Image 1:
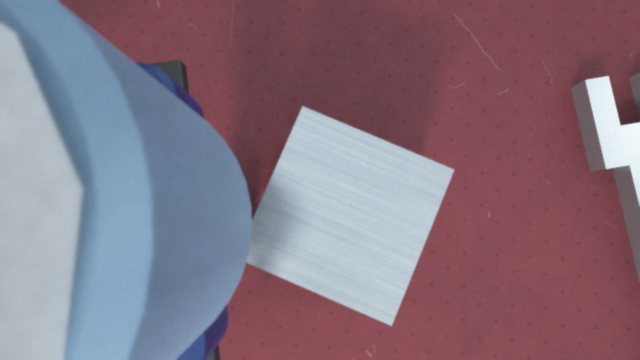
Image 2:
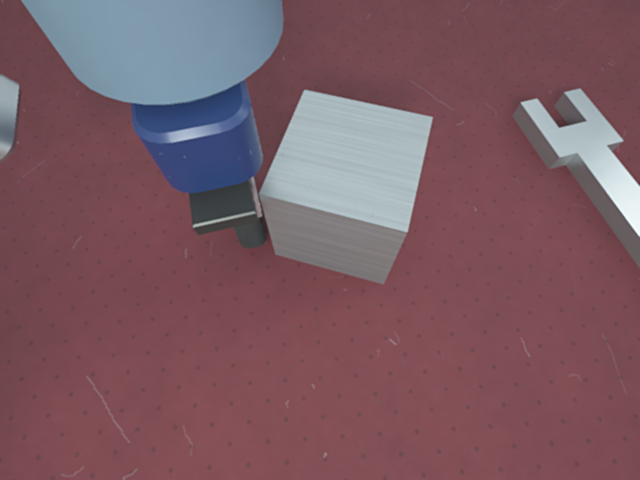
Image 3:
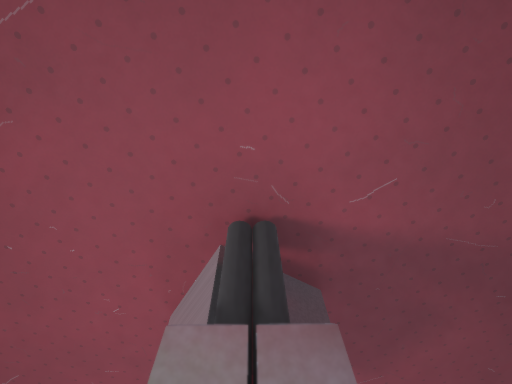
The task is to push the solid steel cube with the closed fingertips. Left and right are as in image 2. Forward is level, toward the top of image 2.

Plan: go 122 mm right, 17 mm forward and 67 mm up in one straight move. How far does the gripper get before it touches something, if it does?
About 1 mm
